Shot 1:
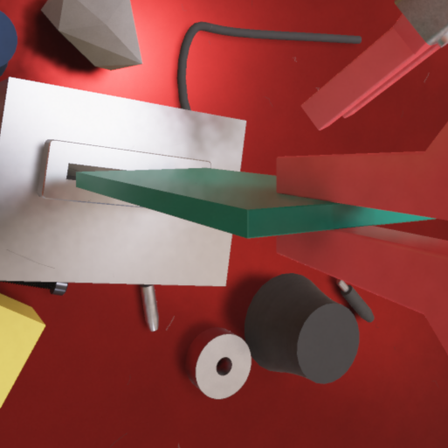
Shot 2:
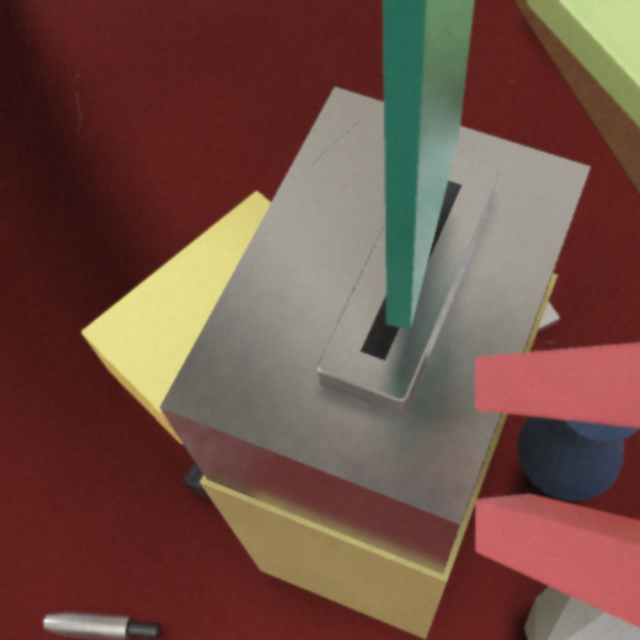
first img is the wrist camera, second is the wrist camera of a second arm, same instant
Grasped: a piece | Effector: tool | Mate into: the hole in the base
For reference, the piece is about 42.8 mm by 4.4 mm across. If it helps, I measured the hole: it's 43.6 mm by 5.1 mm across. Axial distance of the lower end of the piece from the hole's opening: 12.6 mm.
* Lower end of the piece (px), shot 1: (144, 176)
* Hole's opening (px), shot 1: (133, 178)
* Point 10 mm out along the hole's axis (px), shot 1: (144, 180)
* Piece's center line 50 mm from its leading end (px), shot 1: (226, 191)
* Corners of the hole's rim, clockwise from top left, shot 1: (68, 162), (193, 178), (191, 192), (66, 179)
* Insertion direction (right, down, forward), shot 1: [-0.47, 0.00, 0.88]
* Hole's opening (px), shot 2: (413, 264)
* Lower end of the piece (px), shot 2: (424, 227)
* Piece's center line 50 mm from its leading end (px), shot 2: (437, 23)
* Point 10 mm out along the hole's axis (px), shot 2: (415, 237)
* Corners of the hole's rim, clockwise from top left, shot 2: (439, 177), (462, 184), (385, 360), (359, 351)
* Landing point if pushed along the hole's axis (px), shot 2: (421, 262)
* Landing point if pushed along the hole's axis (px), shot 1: (130, 174)
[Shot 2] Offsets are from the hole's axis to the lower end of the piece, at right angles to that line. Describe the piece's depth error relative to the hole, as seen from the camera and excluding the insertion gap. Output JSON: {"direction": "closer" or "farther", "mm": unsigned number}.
{"direction": "farther", "mm": 1}
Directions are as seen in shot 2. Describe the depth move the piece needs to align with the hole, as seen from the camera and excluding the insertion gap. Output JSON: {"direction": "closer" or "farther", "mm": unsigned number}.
{"direction": "closer", "mm": 1}
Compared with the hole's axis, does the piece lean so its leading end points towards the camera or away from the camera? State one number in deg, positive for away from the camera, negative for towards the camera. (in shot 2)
+1
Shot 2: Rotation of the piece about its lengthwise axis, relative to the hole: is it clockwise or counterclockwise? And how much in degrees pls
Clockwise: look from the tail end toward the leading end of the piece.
Counterclockwise, 8 degrees
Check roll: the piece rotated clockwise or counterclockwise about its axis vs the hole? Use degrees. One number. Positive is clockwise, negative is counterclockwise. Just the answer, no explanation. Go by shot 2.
-8
